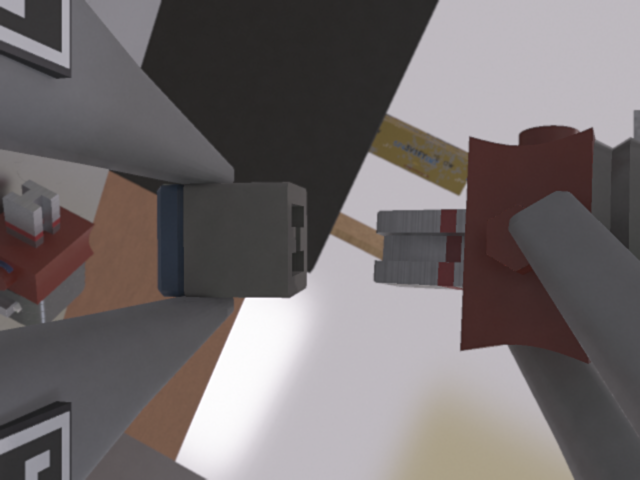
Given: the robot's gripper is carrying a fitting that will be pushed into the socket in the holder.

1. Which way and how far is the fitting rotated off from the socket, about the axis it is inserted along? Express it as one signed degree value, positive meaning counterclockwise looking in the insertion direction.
-8.4°
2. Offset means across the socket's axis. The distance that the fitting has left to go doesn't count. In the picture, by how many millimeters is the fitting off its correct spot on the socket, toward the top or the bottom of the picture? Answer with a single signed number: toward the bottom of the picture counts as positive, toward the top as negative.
+2.6 mm
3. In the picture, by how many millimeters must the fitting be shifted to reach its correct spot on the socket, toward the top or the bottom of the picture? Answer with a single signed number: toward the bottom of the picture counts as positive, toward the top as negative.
-2.6 mm
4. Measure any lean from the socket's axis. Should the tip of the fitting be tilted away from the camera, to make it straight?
No
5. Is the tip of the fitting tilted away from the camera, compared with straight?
Yes
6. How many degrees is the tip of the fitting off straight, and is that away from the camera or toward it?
20.2°, away from the camera
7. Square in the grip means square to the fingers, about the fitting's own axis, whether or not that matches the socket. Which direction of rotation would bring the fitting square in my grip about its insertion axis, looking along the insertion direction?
Clockwise
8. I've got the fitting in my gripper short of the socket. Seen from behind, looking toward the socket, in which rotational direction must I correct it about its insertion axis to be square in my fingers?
Clockwise
